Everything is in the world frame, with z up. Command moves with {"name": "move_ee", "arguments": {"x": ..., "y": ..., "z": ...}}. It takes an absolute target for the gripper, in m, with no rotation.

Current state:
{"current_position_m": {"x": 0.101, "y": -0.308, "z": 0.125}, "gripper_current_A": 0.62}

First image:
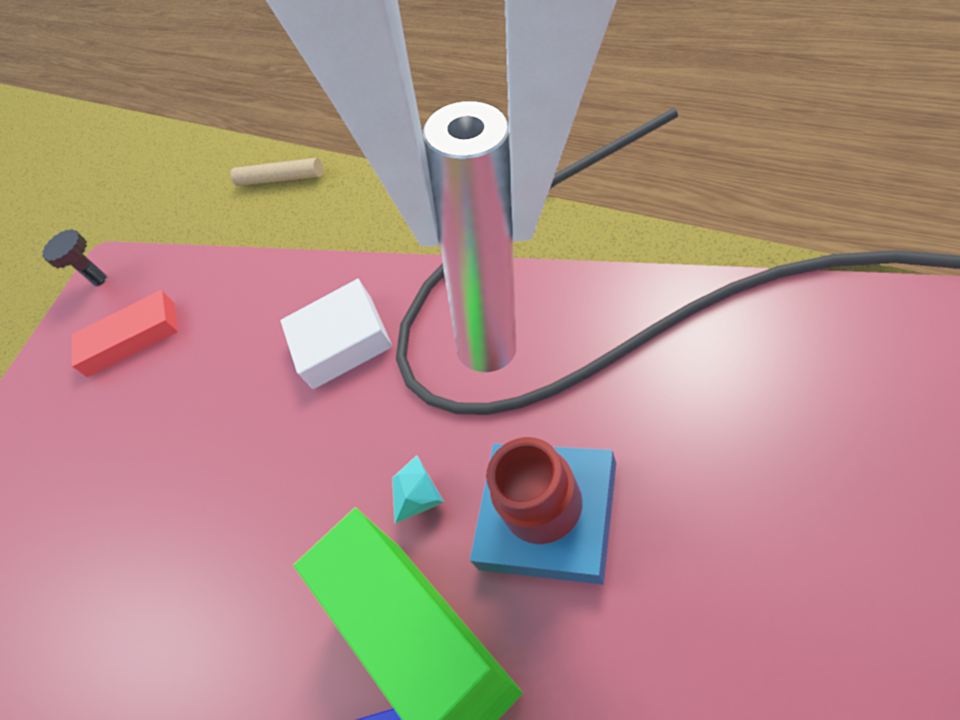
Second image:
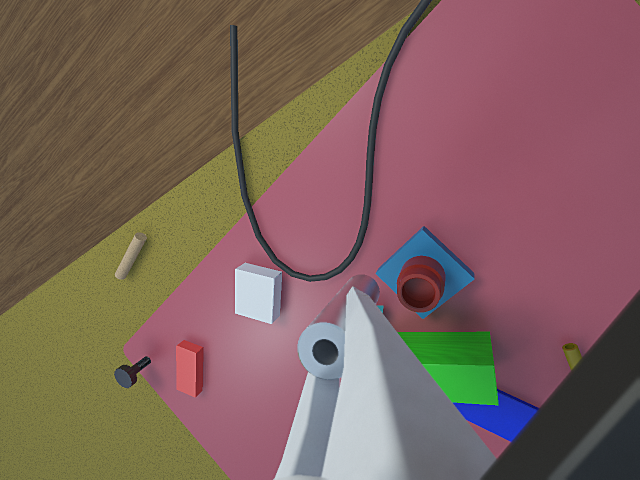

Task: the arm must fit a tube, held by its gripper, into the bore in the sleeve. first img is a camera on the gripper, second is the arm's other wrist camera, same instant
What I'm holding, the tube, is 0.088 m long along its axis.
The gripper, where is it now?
{"x": 0.101, "y": -0.308, "z": 0.125}
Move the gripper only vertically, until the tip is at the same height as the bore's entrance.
{"name": "move_ee", "arguments": {"x": 0.101, "y": -0.308, "z": 0.092}}
